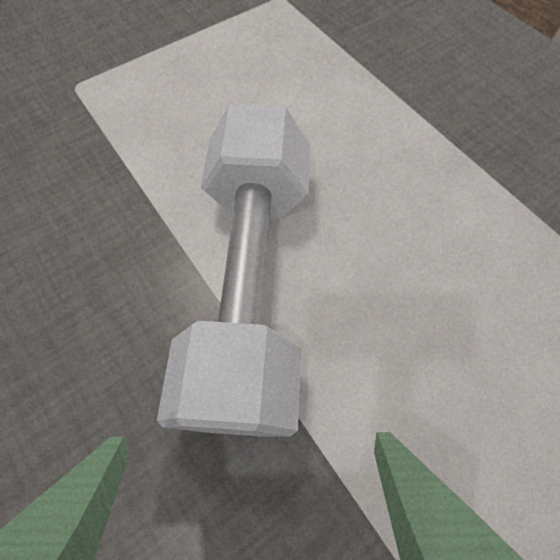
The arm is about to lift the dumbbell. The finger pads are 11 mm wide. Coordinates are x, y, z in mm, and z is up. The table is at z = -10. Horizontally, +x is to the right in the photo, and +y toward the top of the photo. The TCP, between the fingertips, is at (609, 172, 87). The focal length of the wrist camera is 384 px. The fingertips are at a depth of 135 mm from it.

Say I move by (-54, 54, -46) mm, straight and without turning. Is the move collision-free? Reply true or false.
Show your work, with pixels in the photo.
Path of the gripper's tip: (251, 443) to (155, 333)
Height above the table: 97 mm to 52 mm
After 65 mm, a finger hits the dumbbell at (267, 363).
Answer: false

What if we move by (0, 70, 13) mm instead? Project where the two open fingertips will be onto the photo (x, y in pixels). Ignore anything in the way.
(144, 252) and (364, 249)

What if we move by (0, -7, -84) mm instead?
(181, 461) and (341, 458)

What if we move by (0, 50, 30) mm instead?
(118, 281) and (380, 277)

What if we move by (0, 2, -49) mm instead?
(165, 443) and (351, 439)
